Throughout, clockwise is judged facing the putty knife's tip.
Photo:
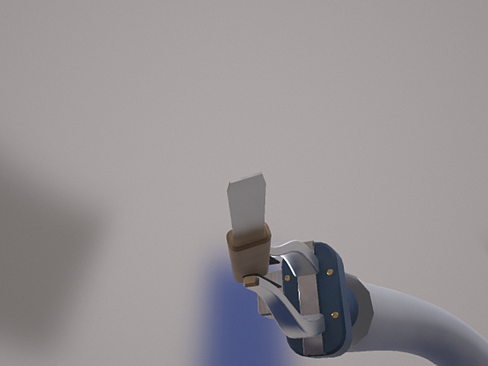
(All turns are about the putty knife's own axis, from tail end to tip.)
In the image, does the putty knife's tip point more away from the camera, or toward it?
Toward
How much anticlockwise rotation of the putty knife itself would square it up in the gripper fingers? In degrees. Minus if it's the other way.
-17
